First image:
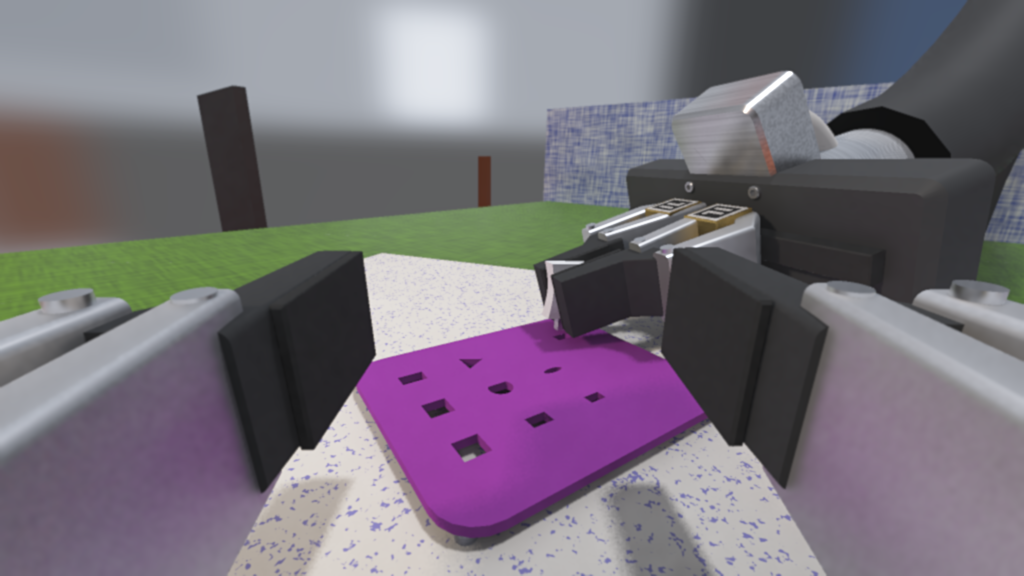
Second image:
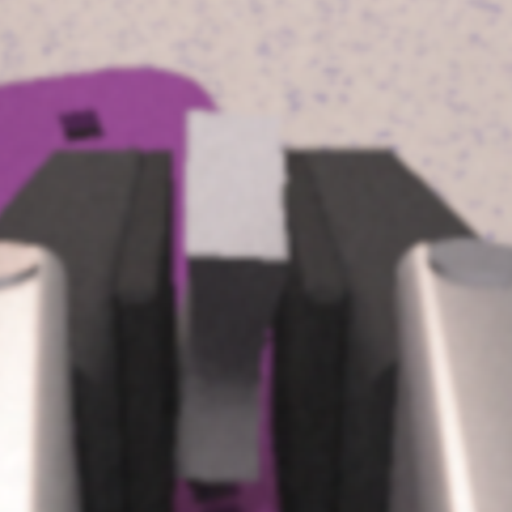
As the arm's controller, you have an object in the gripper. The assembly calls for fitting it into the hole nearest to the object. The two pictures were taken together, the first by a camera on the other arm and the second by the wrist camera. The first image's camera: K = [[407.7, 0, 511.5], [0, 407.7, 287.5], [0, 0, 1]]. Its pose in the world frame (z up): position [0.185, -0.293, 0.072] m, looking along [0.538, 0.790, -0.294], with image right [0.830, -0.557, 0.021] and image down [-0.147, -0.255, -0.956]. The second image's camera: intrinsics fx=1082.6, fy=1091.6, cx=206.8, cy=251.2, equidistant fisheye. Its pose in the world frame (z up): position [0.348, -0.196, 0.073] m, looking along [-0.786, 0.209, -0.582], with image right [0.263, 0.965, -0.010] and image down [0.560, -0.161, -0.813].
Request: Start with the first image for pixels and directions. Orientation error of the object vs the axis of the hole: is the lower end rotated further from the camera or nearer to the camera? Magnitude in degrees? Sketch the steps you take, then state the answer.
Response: Lower end at (562, 329)
20 mm back along its center line: (566, 279)
If it were straight, that would be at (565, 281)
The difference has a component of 1.3 px further from the camera
At about 0.7 px/mm, that's 1.3 / 0.7 = 1.9 mm
Its tail end leans asin(1.9 / 20) = 5° that way, so its lower end points nearer to the camera
Final answer: 5° nearer
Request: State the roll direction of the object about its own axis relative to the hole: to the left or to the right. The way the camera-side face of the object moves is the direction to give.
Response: Left
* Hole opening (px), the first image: (562, 336)
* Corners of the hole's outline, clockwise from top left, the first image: (552, 336), (565, 333), (571, 336), (559, 340)
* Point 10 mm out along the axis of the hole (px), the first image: (563, 313)
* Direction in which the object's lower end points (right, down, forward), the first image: [-0.06, 0.98, 0.21]
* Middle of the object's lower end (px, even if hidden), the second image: (209, 445)
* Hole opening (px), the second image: (207, 471)
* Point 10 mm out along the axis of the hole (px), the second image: (206, 384)
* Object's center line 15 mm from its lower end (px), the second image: (223, 311)
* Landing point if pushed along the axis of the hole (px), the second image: (210, 470)
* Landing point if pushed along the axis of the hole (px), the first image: (561, 336)
